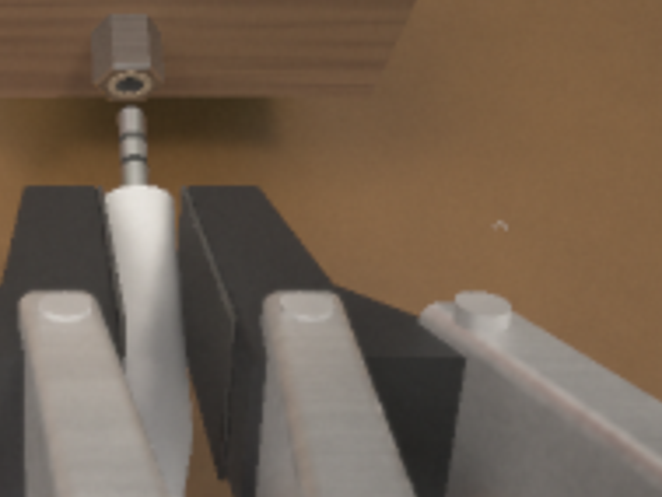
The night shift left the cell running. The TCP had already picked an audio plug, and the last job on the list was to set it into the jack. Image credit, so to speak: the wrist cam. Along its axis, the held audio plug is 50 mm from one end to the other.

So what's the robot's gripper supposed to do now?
It's lined up and straight, so push it straight in.
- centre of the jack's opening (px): [129, 85]
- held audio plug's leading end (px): [130, 111]
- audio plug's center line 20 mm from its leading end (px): [138, 247]
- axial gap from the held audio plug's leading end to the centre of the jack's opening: 4.2 mm
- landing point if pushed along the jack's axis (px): [129, 85]
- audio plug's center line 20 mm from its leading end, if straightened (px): [139, 247]
